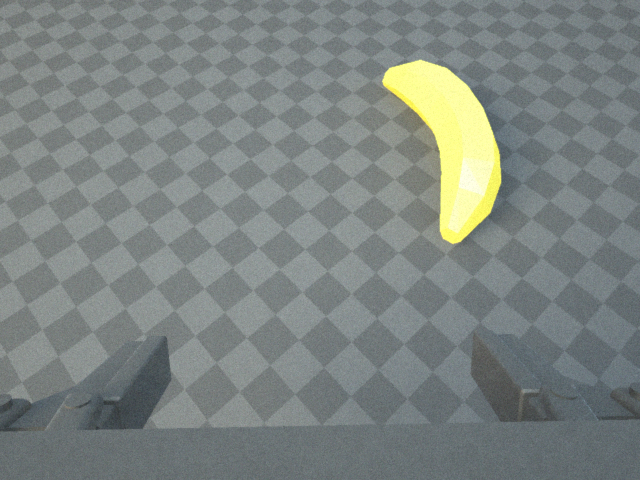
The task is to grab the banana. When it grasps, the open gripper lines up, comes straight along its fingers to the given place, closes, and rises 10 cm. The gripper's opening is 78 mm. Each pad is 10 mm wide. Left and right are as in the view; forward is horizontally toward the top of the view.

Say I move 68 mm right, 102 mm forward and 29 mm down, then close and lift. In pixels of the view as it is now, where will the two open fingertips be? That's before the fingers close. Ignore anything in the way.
(386, 143) and (566, 140)

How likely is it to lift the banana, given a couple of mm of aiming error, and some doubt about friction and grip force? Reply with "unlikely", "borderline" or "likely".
borderline

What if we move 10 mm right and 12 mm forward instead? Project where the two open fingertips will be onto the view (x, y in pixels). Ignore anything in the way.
(215, 314) and (502, 309)

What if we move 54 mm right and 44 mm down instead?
(364, 395) and (591, 391)

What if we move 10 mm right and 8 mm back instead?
(204, 389) and (517, 383)

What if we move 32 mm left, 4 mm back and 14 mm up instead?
(9, 357) and (352, 351)
